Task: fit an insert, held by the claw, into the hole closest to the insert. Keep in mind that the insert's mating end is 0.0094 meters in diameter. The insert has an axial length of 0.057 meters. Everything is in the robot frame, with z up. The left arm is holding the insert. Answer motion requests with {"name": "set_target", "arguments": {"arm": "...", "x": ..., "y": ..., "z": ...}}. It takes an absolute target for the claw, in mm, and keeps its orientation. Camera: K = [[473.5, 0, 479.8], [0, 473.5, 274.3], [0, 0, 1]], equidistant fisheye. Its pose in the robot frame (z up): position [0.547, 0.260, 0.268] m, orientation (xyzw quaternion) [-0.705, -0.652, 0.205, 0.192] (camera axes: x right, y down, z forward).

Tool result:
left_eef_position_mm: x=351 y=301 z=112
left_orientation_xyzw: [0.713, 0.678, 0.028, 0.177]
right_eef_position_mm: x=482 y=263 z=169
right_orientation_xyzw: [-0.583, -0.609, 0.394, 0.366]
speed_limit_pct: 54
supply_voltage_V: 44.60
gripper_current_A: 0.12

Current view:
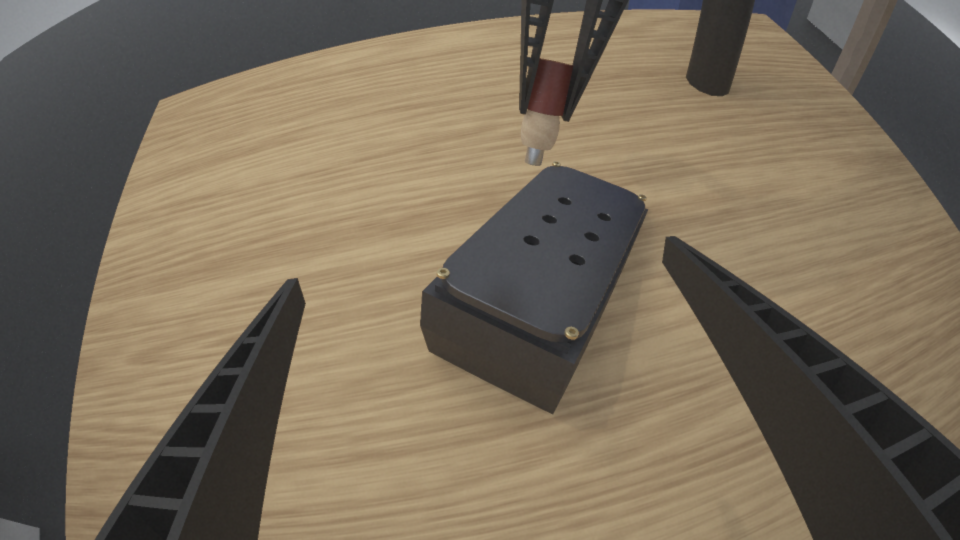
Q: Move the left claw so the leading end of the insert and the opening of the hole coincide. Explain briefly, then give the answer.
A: Now at x=351 y=301 z=112
Move by x=20 y=-1 z=-44
x: 351 + 20 = 371
y: 301 - 1 = 300
z: 112 - 44 = 68
Answer: {"name": "set_target", "arguments": {"arm": "left", "x": 371, "y": 300, "z": 68}}
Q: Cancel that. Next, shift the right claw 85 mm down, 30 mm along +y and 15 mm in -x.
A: {"name": "set_target", "arguments": {"arm": "right", "x": 467, "y": 293, "z": 84}}
